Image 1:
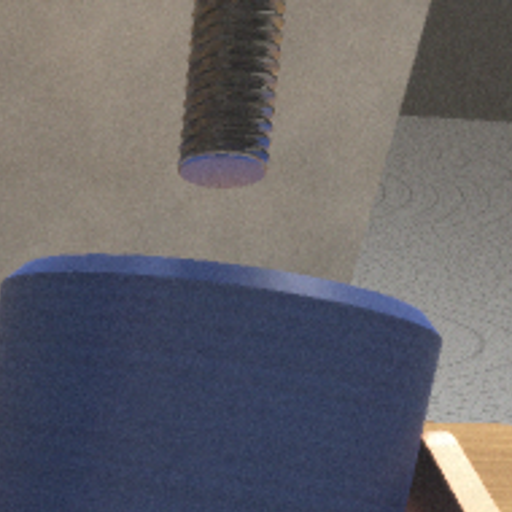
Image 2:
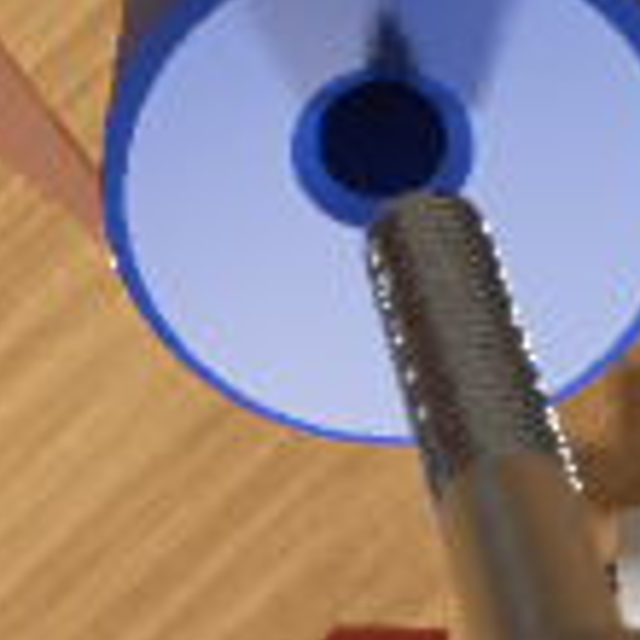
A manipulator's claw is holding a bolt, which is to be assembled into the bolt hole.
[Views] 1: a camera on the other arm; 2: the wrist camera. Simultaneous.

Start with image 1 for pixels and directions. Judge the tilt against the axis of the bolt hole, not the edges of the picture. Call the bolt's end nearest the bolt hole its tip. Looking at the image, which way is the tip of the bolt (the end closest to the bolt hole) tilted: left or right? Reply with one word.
right
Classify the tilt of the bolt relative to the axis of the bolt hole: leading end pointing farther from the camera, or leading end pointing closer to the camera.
closer
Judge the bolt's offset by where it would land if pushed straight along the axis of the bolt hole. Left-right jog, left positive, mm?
-1.9 mm
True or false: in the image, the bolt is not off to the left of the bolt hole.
False
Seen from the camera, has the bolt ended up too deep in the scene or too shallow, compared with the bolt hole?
Too deep
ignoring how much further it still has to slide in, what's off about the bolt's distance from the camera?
it's too far
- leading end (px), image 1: (222, 173)
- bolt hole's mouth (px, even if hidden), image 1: (218, 290)
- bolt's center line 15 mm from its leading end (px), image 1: (236, 33)
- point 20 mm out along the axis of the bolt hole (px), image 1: (255, 96)
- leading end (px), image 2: (424, 241)
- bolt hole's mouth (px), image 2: (383, 150)
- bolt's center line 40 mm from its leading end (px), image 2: (524, 562)
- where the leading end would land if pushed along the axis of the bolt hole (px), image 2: (418, 169)
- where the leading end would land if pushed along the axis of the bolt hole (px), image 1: (200, 292)
